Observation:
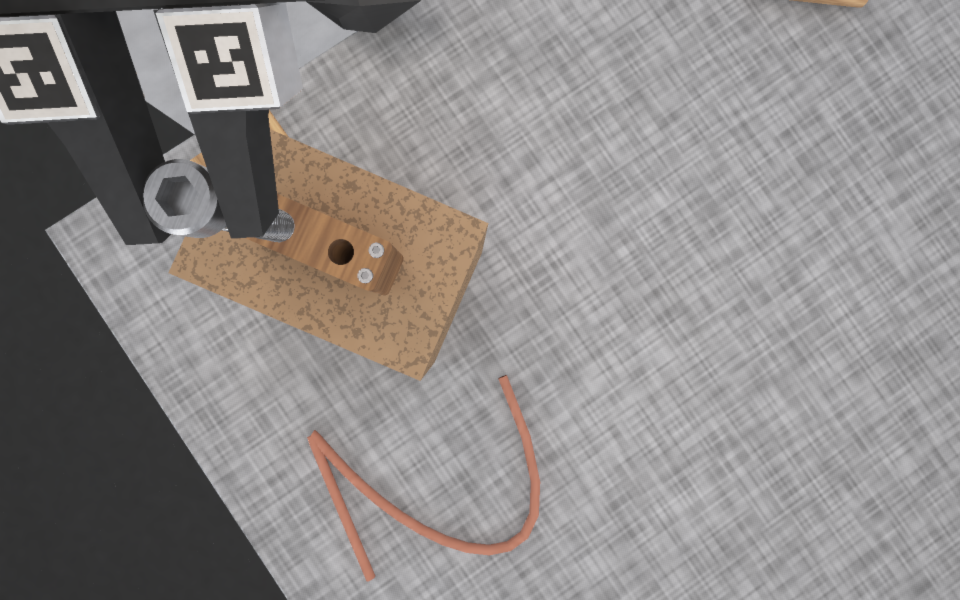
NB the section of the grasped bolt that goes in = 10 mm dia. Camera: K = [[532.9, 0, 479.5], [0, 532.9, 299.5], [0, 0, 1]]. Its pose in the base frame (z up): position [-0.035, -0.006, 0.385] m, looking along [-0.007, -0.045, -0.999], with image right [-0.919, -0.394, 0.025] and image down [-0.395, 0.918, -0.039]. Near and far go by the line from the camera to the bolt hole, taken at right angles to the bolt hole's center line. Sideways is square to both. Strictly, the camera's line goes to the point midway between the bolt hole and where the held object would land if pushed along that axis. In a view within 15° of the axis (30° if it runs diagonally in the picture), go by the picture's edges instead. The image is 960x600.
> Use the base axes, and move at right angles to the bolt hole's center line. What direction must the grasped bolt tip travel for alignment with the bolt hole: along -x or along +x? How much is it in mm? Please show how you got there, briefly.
Move down in the image ≈ -2.0 mm, along [0.08, 1.00, 0.00]
Move farther from the camera ≈ -3.2 mm, along [1.00, -0.08, 0.00]
x: -2.0 × 0.08 + -3.2 × 1.0 = -3.4 mm
Answer: -x, 3.4 mm
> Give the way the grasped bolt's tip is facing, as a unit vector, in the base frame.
[0.00, -0.07, -1.00]
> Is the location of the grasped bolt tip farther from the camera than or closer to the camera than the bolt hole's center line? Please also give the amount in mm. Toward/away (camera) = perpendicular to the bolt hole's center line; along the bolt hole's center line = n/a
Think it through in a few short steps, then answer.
Tip at x=279, y=226, bolt hole at x=340, y=251
Gap along the axis ≈ 63.3 mm
Pushed straight in, it lands at x=331, y=252
Its miss has a component of 7.6 px farther from the camera
Scale that way ≈ 2.37 px/mm
Offset = 7.6 / 2.37 = 3.2 mm
Answer: Farther, 3.2 mm
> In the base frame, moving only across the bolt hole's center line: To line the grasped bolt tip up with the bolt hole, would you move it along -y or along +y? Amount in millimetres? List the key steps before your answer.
Move down in the image ≈ -2.0 mm, along [0.08, 1.00, 0.00]
Move farther from the camera ≈ -3.2 mm, along [1.00, -0.08, 0.00]
y: -2.0 × 1.0 + -3.2 × -0.08 = -1.7 mm
Answer: -y, 1.7 mm
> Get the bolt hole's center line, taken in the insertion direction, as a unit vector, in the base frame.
[0.00, 0.00, -1.00]
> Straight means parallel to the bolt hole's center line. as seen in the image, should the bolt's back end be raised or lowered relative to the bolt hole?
it should be raised.
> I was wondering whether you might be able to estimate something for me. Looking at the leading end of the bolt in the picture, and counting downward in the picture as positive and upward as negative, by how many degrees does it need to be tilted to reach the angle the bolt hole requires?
+4°
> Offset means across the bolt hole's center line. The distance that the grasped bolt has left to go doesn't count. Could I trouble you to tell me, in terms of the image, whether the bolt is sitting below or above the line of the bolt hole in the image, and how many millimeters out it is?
Below, 2.0 mm
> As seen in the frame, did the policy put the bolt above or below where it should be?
Below
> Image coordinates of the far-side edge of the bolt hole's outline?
x=329, y=245
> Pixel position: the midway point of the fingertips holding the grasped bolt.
x=207, y=231
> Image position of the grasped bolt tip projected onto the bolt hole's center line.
x=291, y=225
